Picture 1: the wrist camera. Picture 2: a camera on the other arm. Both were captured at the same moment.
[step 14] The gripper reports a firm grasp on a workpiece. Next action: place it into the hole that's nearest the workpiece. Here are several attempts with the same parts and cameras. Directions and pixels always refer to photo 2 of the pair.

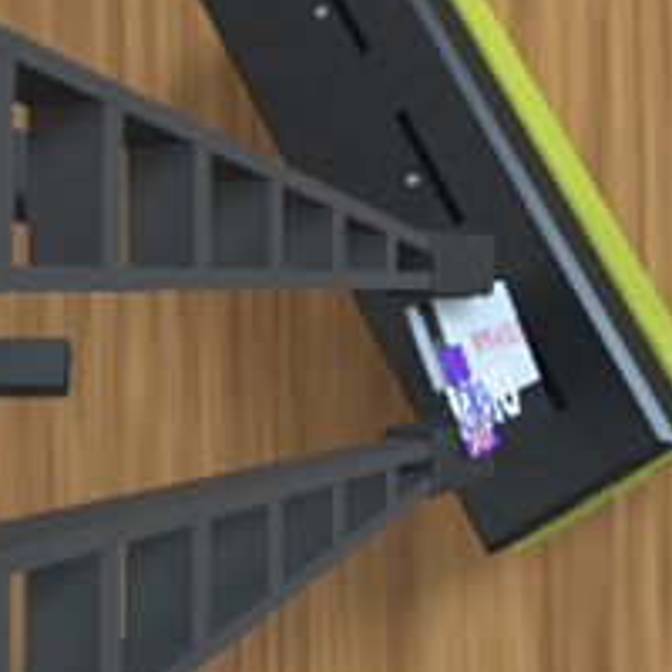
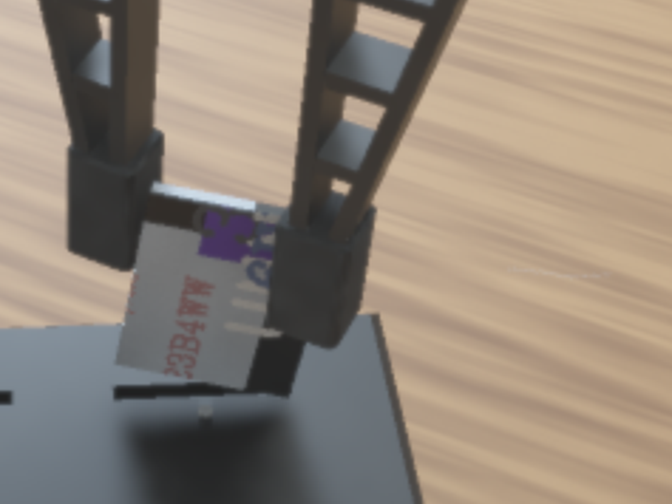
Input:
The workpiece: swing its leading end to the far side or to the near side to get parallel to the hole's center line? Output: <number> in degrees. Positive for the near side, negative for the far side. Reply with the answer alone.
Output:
-1
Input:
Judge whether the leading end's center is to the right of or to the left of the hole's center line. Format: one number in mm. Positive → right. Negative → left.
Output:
-0.2
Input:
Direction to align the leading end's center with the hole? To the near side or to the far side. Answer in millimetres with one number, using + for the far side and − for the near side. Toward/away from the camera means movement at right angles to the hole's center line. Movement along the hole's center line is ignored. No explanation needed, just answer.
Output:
0.0

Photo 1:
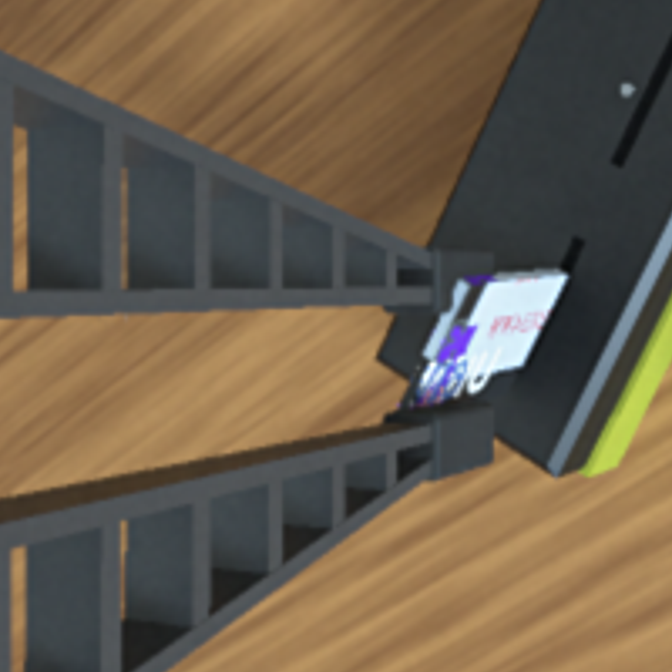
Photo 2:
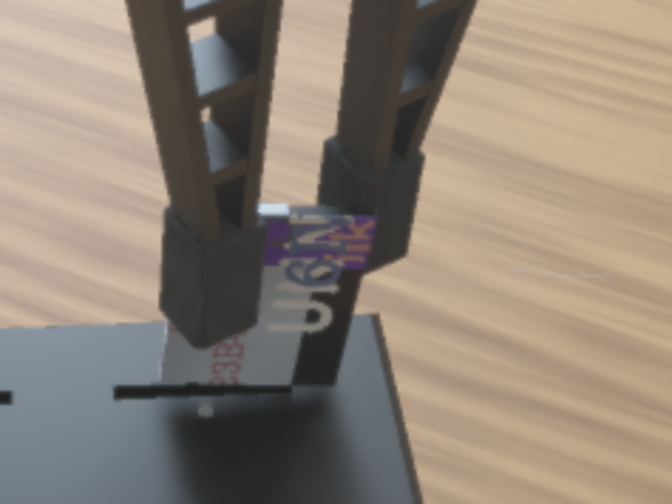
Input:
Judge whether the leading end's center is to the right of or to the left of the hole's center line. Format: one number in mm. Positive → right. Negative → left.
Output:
5.9
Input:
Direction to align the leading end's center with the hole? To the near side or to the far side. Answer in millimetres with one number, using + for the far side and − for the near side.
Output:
-1.2

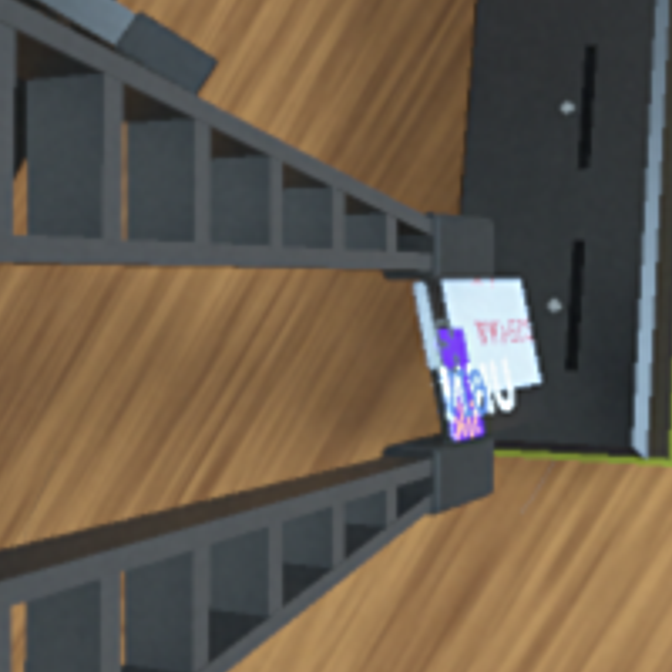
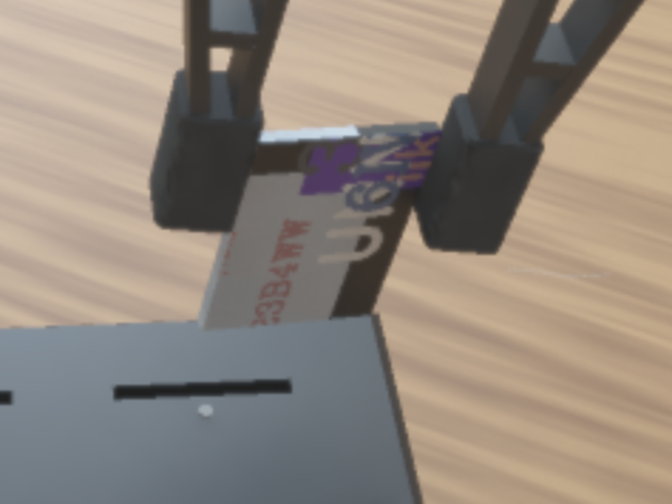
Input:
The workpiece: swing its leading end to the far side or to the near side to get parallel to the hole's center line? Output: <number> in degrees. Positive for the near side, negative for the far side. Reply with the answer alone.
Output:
-2
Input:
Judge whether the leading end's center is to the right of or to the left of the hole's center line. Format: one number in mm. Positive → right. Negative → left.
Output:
9.9

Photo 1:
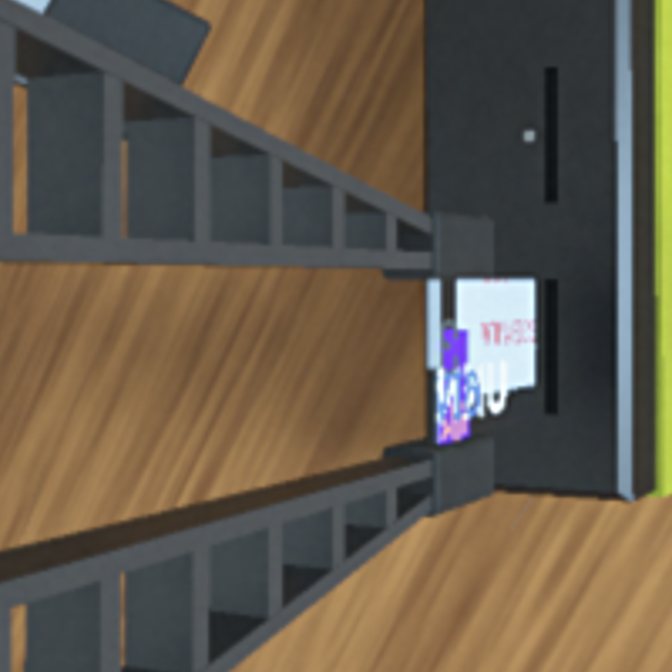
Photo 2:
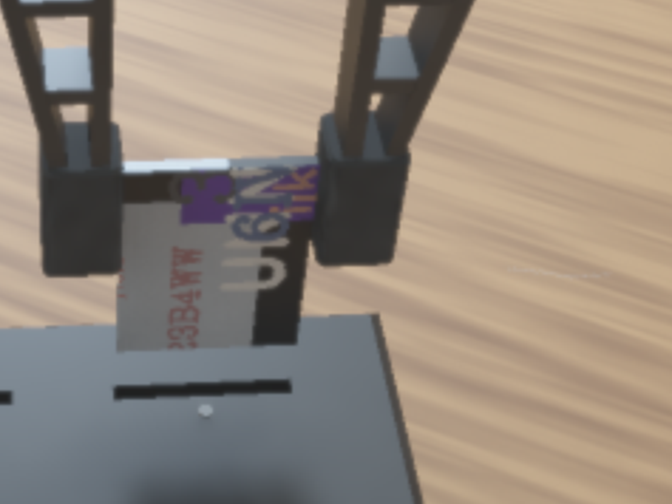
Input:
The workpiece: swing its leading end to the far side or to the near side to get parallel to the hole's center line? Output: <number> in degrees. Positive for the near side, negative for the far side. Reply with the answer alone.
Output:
0
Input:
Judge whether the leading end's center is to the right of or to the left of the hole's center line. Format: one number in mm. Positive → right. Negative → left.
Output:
0.0
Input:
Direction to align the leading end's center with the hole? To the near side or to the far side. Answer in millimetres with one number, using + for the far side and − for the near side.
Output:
0.0

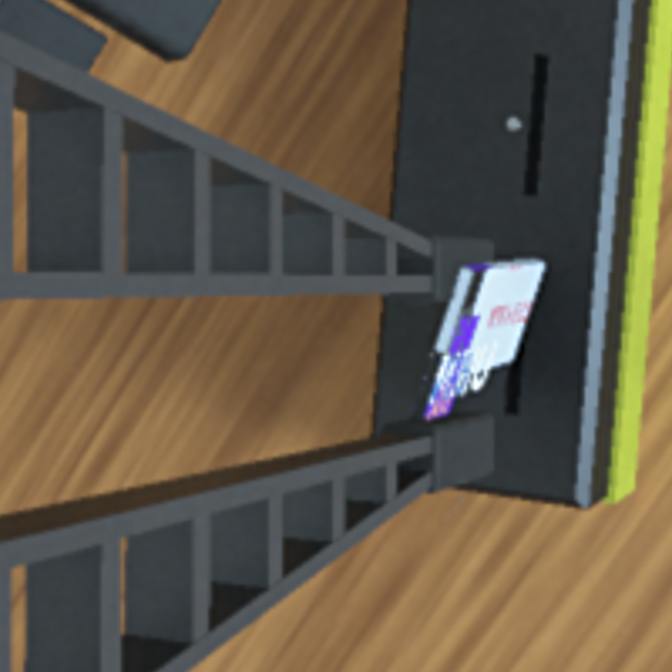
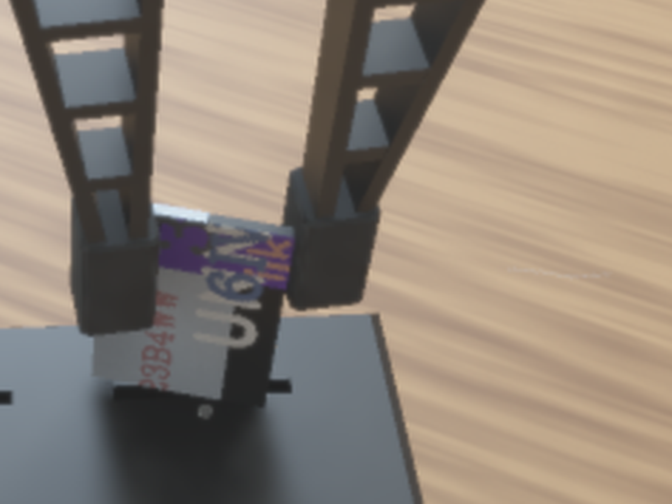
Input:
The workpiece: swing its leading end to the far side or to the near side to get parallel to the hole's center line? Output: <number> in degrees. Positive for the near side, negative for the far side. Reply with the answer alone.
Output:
0
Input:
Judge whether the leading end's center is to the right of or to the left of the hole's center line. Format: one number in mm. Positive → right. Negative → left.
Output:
-3.2
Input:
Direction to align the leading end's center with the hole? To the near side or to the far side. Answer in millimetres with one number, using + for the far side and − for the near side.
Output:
0.5

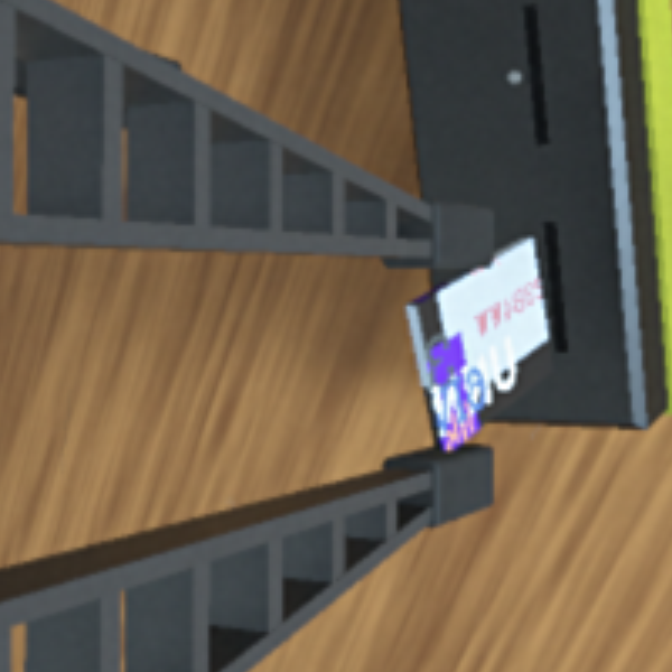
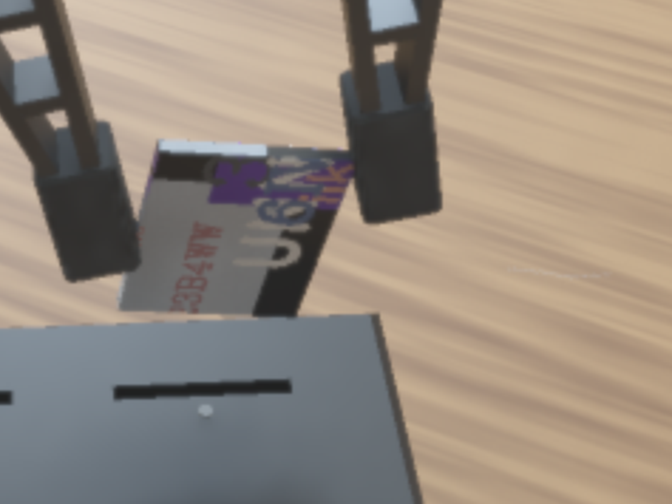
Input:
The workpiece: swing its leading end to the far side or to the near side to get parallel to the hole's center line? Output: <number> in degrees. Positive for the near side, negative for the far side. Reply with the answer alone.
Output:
7
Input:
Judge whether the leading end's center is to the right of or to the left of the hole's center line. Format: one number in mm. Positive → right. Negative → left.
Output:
-0.3
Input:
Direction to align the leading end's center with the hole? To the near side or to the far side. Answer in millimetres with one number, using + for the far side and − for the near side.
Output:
-2.5
